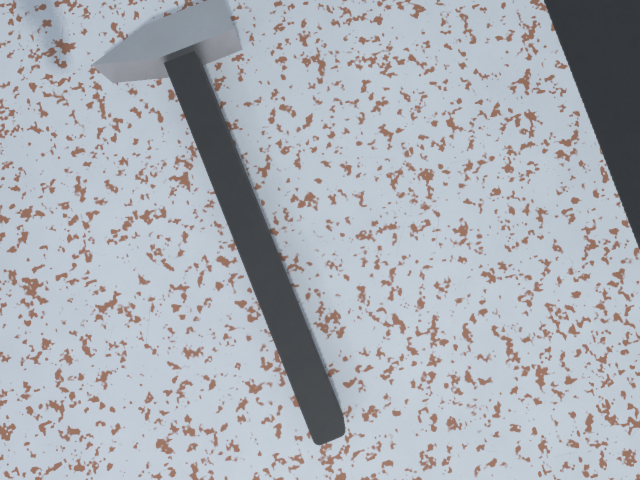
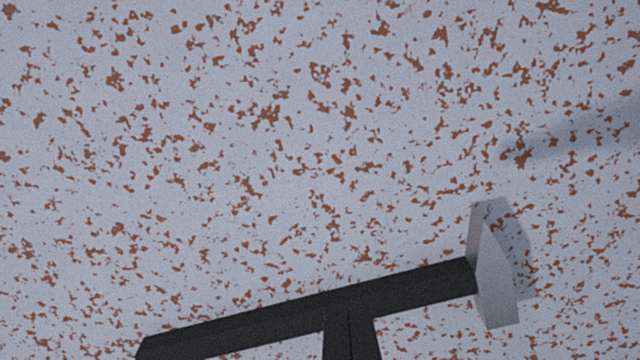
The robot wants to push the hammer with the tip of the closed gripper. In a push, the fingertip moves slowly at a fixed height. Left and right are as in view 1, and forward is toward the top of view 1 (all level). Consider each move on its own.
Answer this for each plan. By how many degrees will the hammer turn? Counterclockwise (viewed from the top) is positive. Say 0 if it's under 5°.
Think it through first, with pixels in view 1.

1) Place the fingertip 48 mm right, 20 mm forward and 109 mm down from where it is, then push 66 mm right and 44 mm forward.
Center of mass: [192, 74]
Path: [177, 182] to [283, 114]
Looking along the push, its line passes 53 mm right of the center of mass.
Pushing on the right turns it counterclockwise.
Answer: 47

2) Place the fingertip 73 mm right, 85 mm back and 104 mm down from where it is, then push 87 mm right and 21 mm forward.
Center of mass: [192, 74]
Path: [211, 354] to [356, 320]
Looking along the push, its line passes 173 mm right of the center of mass.
Pushing on the right turns it counterclockwise.
Answer: 17

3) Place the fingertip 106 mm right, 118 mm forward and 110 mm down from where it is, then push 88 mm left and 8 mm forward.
Center of mass: [192, 74]
Path: [271, 32] to [135, 20]
Looking along the push, its line passes 34 mm right of the center of mass.
Pushing on the right turns it counterclockwise.
Answer: 47

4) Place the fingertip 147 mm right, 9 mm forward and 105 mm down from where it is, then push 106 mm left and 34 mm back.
Center of mass: [192, 74]
Path: [335, 199] to [161, 254]
Looking along the push, its line passes 103 mm left of the center of mass.
Pushing on the left turns it clockwise.
Answer: -32

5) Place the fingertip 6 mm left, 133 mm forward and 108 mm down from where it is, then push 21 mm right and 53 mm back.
Center of mass: [192, 74]
Path: [96, 7] to [127, 88]
Looking along the push, its line passes 41 mm right of the center of mass.
Pushing on the right turns it counterclockwise.
Answer: 24
